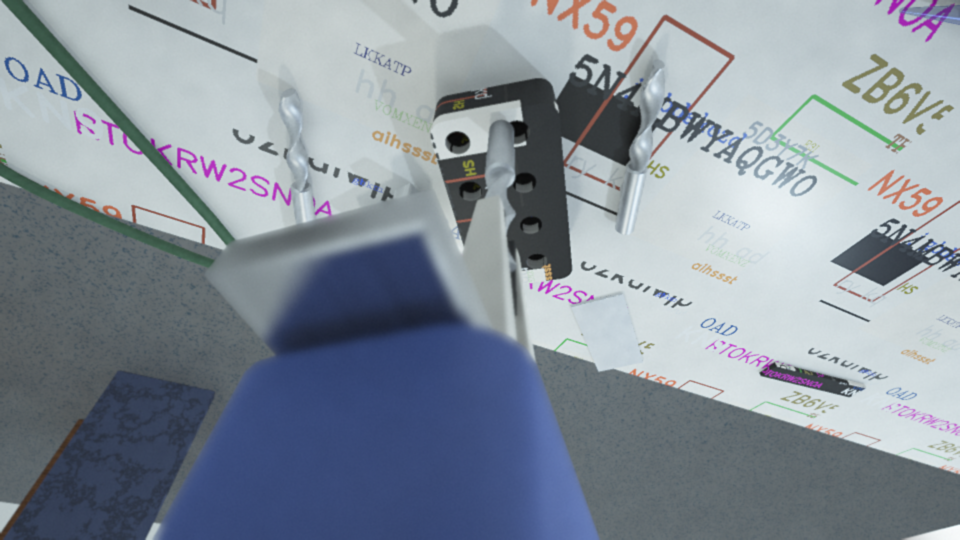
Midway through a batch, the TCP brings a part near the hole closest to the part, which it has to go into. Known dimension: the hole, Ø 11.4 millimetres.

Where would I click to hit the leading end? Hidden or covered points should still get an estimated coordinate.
(501, 131)
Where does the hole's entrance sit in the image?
(516, 132)
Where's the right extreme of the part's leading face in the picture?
(511, 130)
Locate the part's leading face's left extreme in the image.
(491, 131)
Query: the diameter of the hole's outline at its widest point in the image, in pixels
27
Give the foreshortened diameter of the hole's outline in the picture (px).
24
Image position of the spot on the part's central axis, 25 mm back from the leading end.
(500, 157)
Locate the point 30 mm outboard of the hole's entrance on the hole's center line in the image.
(519, 170)
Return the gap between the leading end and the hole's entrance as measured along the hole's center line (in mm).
2
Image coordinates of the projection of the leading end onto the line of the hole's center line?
(516, 134)
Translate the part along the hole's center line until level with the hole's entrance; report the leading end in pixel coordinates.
(501, 129)
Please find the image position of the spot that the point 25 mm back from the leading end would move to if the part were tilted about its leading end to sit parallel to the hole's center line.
(502, 162)
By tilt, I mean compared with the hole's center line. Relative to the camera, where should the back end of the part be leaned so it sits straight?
Away from the camera
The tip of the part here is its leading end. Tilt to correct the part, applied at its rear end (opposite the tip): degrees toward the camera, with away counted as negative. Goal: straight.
-5°
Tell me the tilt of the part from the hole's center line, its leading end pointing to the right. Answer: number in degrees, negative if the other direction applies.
+1
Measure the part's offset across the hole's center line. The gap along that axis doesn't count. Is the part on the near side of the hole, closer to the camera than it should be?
Yes
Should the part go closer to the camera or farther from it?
Farther
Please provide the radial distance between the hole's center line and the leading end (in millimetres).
7
